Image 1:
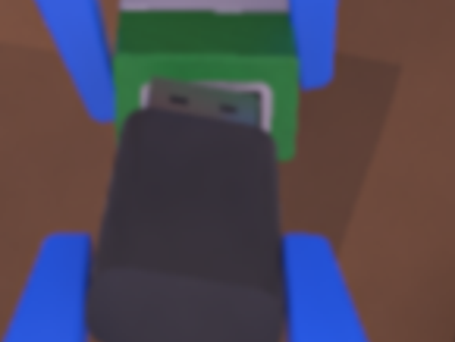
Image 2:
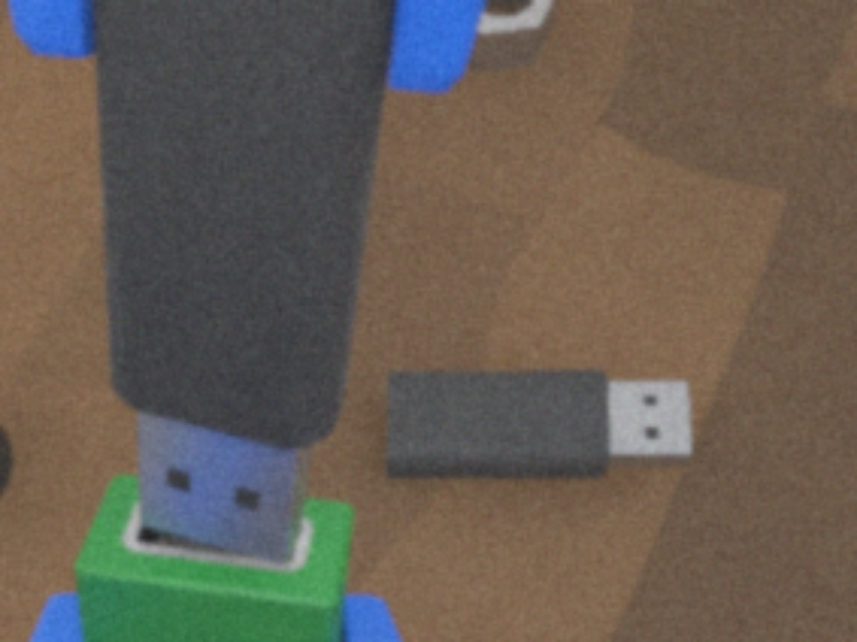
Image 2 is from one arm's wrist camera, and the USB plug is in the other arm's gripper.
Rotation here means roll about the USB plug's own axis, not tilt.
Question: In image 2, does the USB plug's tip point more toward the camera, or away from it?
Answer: Away

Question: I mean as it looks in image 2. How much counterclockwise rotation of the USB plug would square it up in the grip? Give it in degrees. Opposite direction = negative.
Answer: 9

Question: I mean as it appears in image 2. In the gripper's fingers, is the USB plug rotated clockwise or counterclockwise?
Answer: Clockwise

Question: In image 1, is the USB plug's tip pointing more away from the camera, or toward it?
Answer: Away

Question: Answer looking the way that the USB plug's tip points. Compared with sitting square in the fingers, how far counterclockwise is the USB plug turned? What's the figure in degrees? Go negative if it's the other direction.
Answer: -9
